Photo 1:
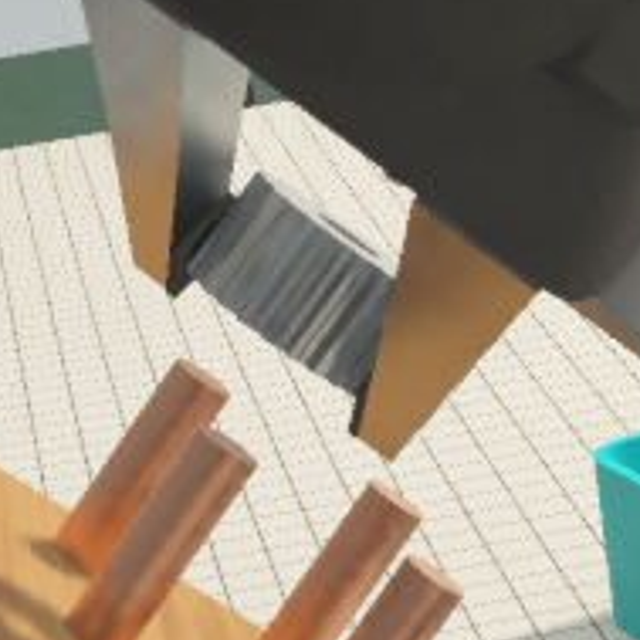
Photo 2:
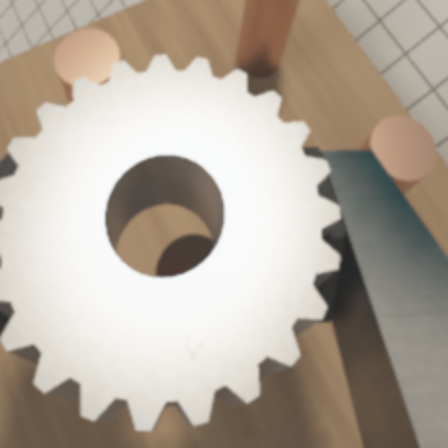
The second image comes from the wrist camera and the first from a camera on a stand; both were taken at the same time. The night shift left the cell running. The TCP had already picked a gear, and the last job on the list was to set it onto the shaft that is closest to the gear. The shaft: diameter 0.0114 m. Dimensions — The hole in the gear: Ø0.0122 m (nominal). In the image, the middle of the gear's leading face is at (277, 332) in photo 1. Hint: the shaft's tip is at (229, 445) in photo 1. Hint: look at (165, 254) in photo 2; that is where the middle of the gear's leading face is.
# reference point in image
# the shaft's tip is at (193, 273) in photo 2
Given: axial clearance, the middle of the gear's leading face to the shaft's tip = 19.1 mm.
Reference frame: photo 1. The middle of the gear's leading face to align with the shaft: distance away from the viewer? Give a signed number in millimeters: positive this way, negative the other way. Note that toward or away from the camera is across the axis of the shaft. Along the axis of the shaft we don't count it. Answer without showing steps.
-0.4
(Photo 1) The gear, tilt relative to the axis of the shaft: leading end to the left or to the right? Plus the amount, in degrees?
left, 1°
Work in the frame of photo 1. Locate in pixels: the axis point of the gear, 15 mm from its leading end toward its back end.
(333, 256)
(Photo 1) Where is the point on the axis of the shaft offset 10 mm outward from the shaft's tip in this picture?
(264, 393)
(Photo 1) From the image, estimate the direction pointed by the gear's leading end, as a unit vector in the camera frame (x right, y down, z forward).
[-0.59, 0.80, 0.11]
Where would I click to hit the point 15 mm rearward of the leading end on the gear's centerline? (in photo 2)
(165, 223)
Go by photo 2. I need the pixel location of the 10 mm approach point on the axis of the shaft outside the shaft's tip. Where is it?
(194, 262)
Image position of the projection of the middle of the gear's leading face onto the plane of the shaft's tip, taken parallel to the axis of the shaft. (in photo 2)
(167, 278)
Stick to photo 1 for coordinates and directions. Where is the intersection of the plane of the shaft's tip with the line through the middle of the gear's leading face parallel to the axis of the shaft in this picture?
(209, 430)
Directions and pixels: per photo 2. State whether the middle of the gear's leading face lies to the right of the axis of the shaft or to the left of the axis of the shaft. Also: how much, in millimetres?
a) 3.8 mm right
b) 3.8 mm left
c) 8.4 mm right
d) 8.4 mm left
b
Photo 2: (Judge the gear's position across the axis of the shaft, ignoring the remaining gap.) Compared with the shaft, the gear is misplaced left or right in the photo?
Left
